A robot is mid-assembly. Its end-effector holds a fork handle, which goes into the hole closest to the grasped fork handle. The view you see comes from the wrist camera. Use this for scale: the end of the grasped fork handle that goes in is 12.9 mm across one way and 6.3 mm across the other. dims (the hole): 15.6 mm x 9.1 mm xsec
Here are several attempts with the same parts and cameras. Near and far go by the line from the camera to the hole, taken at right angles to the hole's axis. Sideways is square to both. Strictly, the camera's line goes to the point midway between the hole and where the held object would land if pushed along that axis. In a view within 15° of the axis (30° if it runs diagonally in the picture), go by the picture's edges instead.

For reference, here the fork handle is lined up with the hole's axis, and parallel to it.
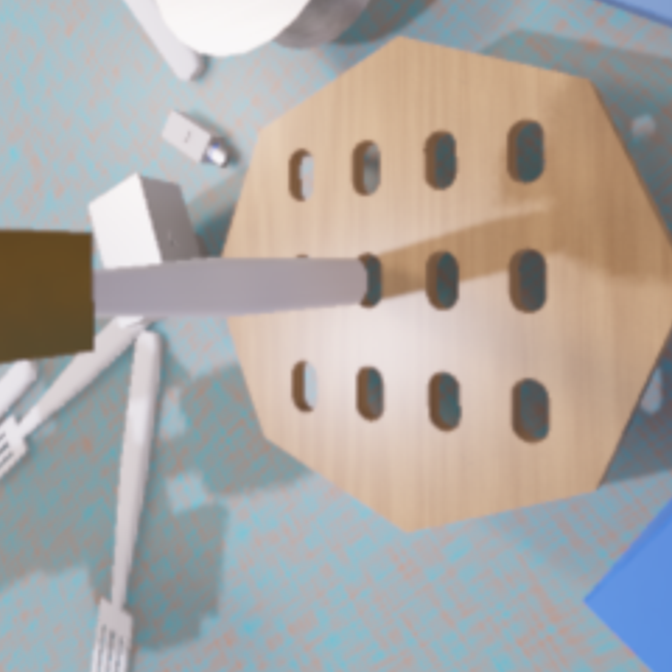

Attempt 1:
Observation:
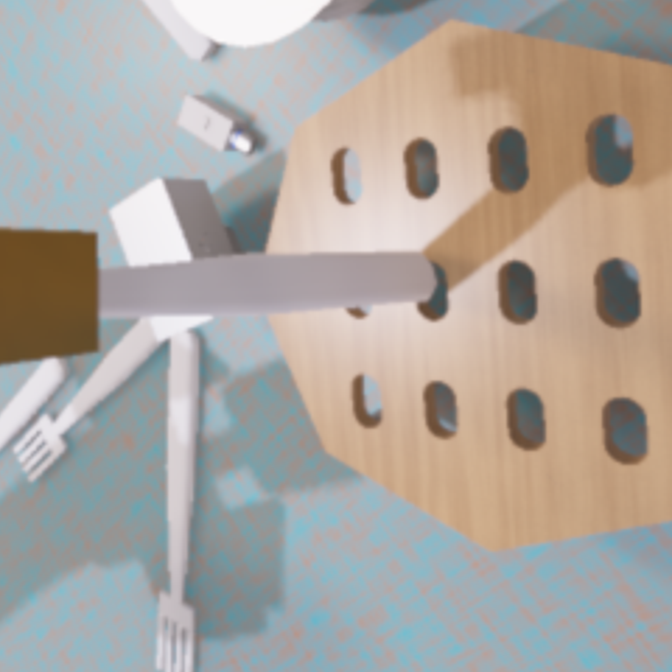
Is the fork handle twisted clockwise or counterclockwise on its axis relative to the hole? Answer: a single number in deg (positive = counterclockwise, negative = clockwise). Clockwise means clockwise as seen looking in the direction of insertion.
17
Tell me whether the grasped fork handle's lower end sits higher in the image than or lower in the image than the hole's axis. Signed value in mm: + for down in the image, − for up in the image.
-4.0
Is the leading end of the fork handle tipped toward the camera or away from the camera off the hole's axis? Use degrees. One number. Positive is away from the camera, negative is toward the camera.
-8
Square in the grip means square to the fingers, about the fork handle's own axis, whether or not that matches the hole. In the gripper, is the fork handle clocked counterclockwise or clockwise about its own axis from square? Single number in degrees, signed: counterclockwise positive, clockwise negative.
16
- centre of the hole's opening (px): (431, 291)
